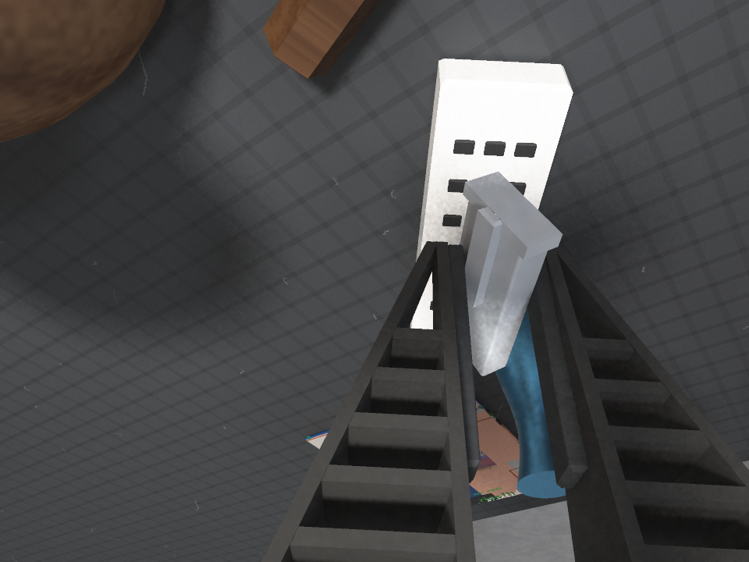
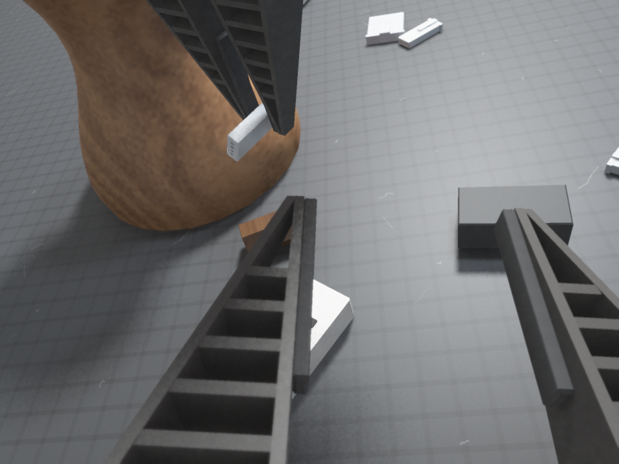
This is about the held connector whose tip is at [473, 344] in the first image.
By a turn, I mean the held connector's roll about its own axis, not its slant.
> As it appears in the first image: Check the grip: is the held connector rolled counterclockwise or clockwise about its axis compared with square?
counterclockwise

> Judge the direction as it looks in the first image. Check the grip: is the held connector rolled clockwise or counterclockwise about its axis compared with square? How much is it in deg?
counterclockwise, 29.8 degrees

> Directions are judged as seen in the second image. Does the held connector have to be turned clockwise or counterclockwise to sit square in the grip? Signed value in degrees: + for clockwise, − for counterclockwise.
-29.8

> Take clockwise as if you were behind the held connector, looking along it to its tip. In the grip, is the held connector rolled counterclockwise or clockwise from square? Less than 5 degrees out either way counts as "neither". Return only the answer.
counterclockwise
